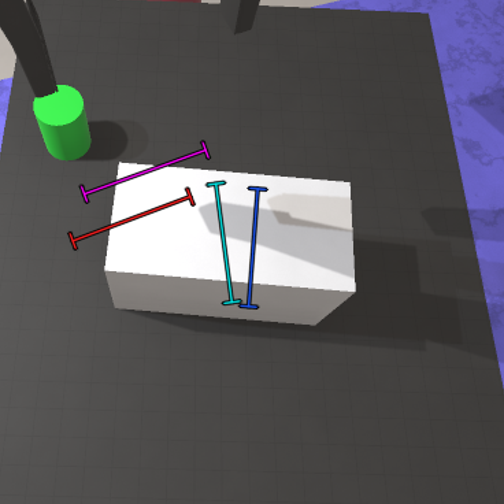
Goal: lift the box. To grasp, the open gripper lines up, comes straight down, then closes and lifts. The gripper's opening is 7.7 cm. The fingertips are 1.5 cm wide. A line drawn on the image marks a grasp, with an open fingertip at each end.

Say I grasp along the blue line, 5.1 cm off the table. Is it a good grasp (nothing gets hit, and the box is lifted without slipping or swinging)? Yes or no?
Yes
